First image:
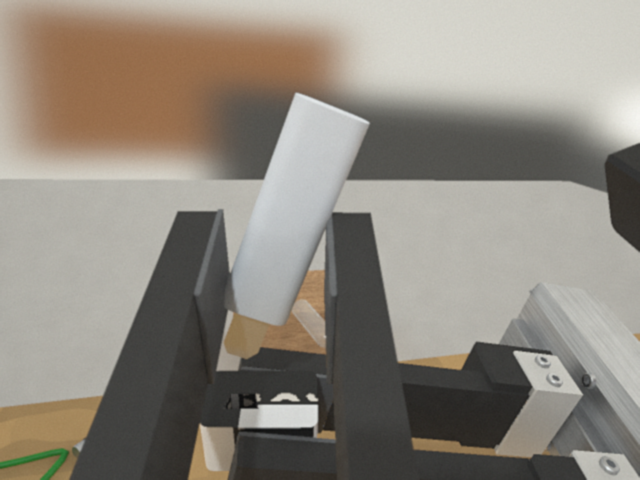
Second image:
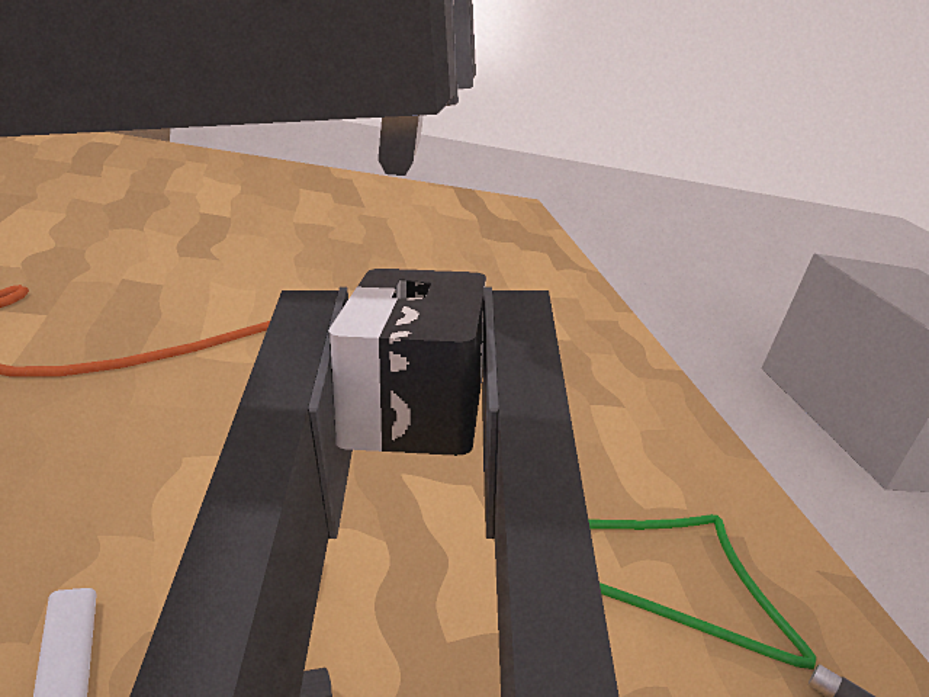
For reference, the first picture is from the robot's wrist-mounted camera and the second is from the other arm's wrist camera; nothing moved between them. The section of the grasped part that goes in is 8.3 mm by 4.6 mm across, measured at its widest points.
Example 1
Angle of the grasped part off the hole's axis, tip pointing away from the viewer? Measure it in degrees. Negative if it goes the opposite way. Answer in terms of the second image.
22
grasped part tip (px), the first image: (237, 352)
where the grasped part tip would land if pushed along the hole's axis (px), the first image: (241, 406)
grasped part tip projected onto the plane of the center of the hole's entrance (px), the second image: (400, 289)
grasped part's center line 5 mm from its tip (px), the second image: (401, 135)
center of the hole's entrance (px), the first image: (242, 400)
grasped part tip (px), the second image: (398, 167)
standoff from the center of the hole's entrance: 17.8 mm
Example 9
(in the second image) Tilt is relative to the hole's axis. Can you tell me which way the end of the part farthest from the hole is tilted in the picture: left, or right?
Right
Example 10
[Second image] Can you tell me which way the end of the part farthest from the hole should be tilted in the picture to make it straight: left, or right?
Left
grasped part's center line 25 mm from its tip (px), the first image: (273, 260)
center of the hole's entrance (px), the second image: (411, 289)
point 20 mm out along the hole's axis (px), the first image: (237, 341)
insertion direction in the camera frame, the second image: [-0.02, 0.92, 0.40]
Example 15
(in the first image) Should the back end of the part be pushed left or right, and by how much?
Left, 22°
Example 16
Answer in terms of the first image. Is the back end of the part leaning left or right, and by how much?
Right, 22°
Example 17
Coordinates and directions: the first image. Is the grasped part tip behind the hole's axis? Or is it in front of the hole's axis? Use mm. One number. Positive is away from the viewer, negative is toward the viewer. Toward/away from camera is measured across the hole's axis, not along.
-1.7
